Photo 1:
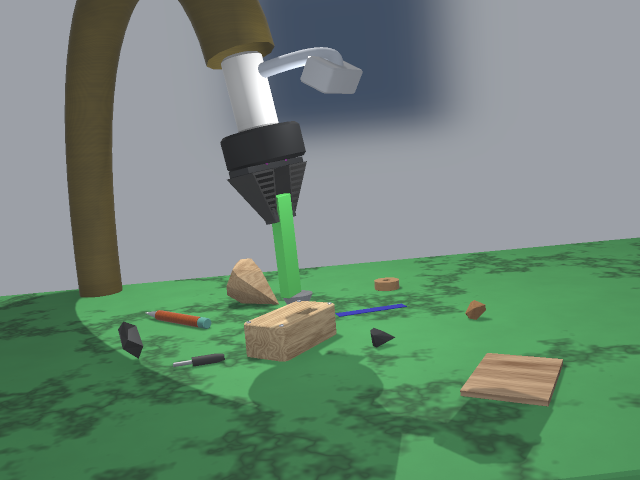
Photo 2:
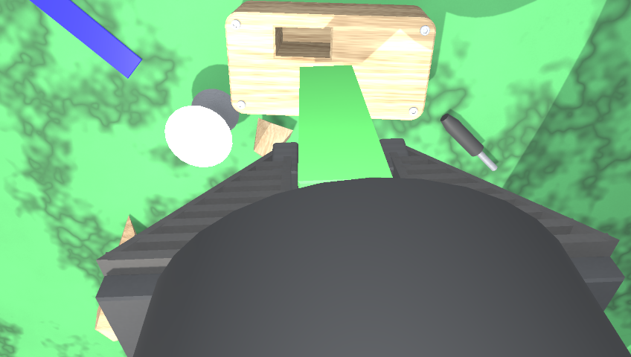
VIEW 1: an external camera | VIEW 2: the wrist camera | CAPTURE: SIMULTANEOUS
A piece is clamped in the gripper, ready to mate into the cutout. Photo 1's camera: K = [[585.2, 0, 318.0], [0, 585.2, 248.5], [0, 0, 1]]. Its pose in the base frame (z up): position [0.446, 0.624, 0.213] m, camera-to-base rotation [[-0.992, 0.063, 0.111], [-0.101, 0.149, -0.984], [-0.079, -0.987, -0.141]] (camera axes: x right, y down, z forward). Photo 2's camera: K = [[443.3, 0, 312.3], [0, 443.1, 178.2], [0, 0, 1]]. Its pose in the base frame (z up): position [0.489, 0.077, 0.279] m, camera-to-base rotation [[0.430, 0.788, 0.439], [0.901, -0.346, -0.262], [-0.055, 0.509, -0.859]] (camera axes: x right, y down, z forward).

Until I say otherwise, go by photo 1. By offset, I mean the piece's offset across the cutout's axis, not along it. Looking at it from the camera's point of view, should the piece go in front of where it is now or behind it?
behind

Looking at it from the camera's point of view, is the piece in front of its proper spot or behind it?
front

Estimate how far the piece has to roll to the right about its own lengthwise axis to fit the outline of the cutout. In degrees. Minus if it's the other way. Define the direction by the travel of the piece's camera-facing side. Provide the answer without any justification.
-3

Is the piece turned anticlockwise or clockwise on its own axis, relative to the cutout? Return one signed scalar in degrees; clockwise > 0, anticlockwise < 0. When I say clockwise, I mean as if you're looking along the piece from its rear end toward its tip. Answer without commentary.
-3

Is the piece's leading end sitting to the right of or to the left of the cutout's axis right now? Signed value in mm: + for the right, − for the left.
-15

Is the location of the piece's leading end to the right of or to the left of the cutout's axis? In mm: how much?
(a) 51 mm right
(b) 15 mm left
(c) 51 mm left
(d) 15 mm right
b

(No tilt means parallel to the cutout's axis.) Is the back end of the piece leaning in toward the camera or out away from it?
toward

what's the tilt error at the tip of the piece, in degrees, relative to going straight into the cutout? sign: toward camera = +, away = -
-4°

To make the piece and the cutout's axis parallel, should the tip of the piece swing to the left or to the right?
left
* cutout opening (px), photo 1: (307, 310)
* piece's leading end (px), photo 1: (291, 294)
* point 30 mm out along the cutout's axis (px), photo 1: (305, 282)
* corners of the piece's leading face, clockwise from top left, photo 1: (281, 297), (293, 291), (300, 291), (289, 298)
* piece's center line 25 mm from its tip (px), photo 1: (288, 271)
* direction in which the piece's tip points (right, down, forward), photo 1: [0.10, 0.97, 0.21]
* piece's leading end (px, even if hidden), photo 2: (325, 77)
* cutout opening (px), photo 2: (302, 43)
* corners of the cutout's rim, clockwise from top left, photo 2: (274, 27), (331, 29), (329, 58), (275, 56)
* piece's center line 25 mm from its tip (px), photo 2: (328, 95)
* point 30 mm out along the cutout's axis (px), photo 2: (297, 60)
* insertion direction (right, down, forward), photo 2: [0.05, -0.51, 0.86]
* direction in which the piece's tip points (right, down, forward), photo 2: [-0.02, -0.49, 0.87]
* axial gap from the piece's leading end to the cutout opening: 19 mm
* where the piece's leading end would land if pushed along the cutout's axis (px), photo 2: (327, 65)
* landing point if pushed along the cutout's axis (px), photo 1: (292, 312)
